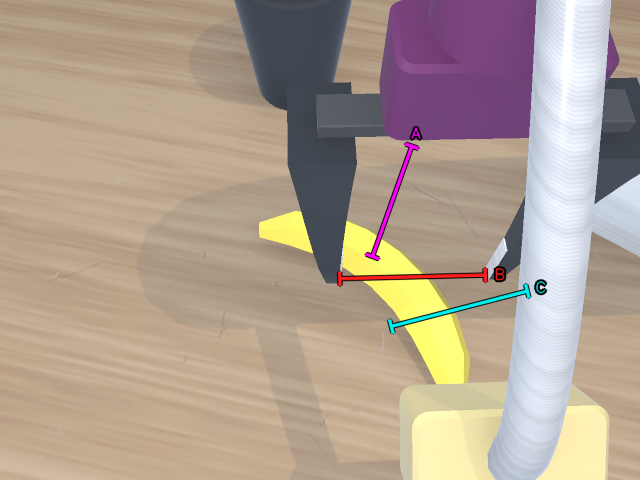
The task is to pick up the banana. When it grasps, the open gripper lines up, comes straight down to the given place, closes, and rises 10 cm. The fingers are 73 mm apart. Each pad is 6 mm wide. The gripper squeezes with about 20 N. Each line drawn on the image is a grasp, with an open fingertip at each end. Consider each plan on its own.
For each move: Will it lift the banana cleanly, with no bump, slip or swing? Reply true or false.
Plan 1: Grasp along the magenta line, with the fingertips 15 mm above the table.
false
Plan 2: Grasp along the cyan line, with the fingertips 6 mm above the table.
true
